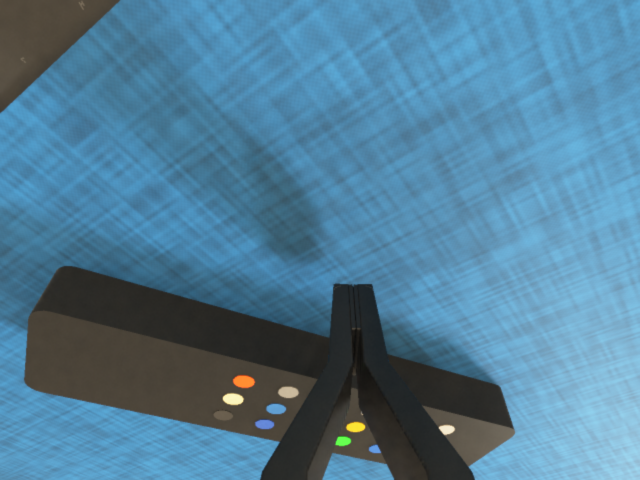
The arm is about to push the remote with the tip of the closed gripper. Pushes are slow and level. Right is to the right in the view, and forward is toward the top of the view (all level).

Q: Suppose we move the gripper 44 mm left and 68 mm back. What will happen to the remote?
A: It slides, and turns counterclockwise by about 30° (seen from above).

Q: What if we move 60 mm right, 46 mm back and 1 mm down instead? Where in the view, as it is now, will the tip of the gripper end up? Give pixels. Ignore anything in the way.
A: (508, 389)

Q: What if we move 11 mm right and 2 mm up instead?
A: (388, 312)
